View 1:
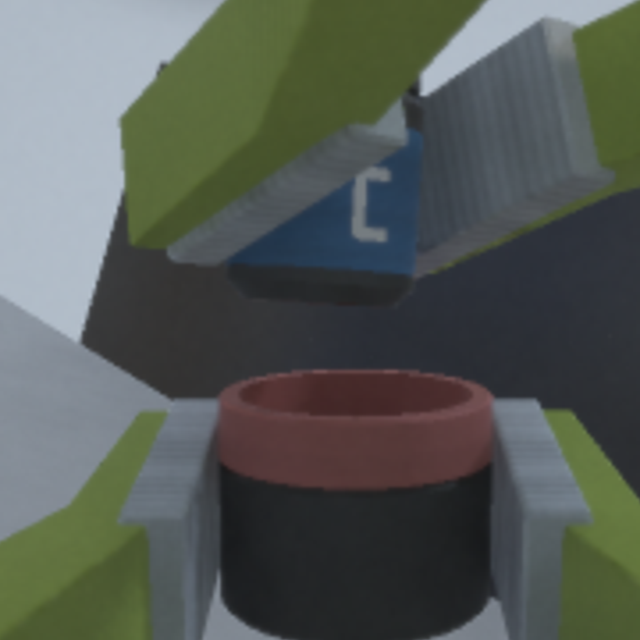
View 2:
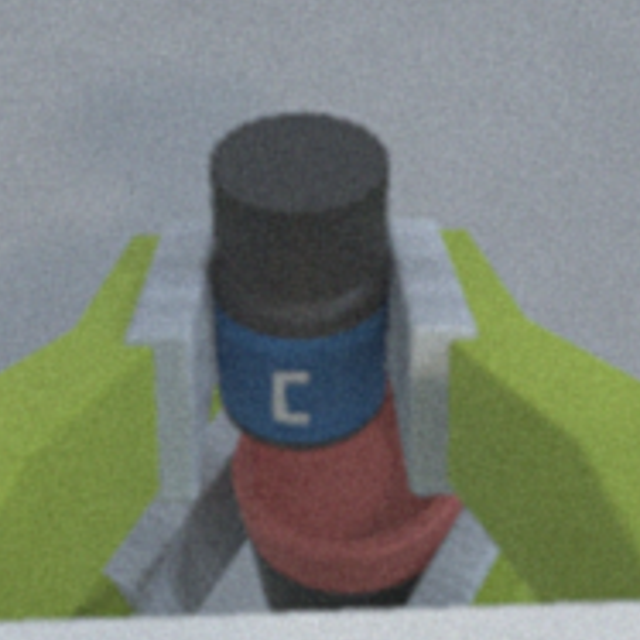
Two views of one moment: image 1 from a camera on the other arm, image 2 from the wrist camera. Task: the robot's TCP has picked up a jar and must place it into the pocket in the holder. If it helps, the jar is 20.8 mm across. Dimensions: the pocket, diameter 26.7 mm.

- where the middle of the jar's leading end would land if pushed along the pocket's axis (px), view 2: [313, 452]

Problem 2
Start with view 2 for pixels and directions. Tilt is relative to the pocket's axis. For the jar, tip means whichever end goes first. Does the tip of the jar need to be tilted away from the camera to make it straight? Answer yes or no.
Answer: yes

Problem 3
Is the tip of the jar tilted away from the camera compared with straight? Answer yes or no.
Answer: no
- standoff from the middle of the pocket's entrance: 10.5 mm
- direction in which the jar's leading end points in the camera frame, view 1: [-0.06, 1.00, -0.03]
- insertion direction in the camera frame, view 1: [0.00, 1.00, 0.10]
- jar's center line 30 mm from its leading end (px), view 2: [300, 201]
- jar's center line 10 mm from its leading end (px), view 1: [324, 212]
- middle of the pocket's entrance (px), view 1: [355, 392]

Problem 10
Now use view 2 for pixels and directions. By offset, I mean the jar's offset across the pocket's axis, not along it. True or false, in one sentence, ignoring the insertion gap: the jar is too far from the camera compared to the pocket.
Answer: True, it is too far from the camera.
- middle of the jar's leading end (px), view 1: [318, 303]
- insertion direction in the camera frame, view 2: [0.11, 0.82, 0.56]
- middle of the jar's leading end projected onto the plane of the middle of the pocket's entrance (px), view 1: [318, 396]
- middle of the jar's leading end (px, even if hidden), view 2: [303, 398]
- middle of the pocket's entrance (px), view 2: [350, 450]
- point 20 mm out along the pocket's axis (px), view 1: [355, 215]

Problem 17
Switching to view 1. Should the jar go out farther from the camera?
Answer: Yes
